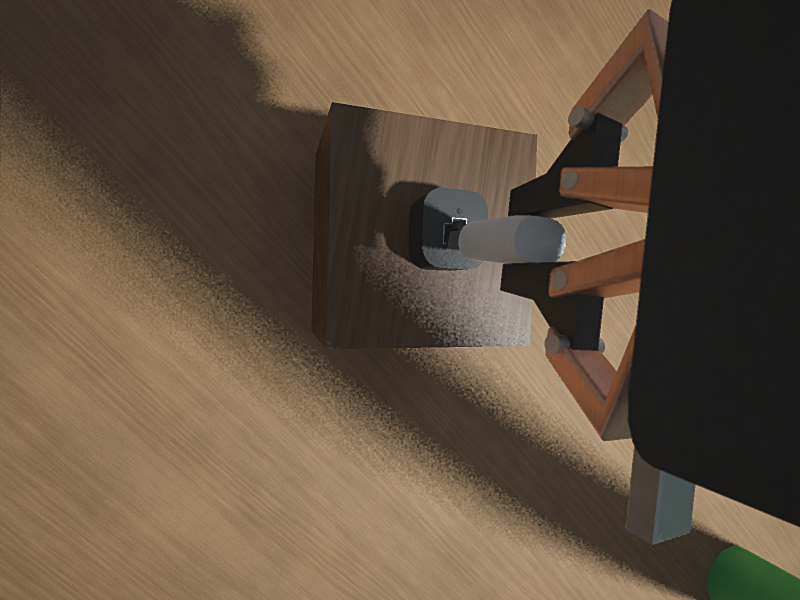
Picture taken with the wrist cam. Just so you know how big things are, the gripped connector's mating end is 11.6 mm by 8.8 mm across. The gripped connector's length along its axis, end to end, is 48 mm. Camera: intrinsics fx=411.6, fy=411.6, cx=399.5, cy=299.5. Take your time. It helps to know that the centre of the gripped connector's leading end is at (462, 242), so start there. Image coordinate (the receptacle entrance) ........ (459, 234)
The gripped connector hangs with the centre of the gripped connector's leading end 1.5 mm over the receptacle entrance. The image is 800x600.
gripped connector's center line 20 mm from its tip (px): (488, 241)
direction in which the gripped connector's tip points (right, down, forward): [-0.29, -0.12, 0.95]
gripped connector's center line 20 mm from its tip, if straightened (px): (489, 236)
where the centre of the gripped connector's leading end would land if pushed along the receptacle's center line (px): (460, 242)
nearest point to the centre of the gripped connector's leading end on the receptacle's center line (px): (460, 234)
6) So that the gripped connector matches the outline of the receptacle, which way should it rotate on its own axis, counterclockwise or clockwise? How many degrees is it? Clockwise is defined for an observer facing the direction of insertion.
4° counterclockwise
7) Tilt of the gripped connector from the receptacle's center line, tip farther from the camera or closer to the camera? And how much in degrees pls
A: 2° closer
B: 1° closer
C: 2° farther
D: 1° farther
C
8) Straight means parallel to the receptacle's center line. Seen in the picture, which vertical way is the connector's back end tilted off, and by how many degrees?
Down, 5°
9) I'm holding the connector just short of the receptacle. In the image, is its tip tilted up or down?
Up
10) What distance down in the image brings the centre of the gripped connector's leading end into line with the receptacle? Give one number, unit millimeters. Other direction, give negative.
-3.2
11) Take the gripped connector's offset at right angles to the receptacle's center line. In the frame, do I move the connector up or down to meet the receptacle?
up
